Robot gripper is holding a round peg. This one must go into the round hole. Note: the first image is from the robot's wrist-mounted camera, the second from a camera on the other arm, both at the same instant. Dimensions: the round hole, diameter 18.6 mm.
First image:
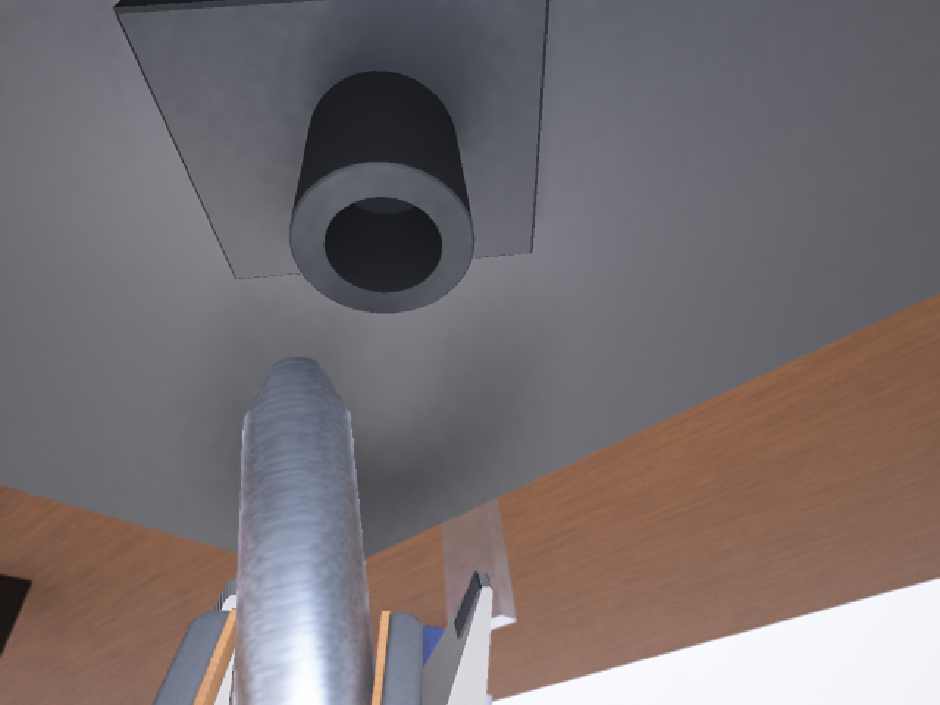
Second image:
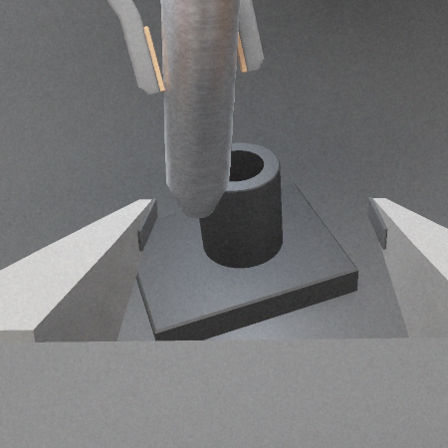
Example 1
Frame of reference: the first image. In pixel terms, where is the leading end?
[296, 372]
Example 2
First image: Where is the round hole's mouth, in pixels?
[384, 248]
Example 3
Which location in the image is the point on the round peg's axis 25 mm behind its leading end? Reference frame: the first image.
[301, 503]
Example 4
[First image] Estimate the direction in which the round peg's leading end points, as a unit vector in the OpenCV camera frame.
[-0.21, -0.79, 0.58]
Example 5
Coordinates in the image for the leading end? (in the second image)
[197, 207]
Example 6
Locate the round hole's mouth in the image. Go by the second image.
[236, 165]
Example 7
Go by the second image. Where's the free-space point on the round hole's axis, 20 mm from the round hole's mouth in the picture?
[231, 111]
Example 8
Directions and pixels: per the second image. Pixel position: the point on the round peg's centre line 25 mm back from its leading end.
[198, 136]
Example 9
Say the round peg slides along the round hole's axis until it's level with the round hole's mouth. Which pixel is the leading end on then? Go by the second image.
[199, 219]
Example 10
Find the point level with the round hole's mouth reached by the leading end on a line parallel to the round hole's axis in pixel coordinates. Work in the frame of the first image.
[299, 354]
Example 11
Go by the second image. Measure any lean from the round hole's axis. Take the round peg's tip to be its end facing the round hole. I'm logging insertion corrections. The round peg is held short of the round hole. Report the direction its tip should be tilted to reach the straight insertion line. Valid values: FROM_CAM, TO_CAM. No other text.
TO_CAM
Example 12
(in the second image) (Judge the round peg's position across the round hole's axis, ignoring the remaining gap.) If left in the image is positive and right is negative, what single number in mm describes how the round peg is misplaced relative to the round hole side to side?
+13.4 mm
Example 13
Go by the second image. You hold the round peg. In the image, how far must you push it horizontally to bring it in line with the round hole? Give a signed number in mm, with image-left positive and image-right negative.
-13.4 mm
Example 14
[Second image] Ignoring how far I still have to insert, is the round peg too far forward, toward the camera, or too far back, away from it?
It's too far forward.
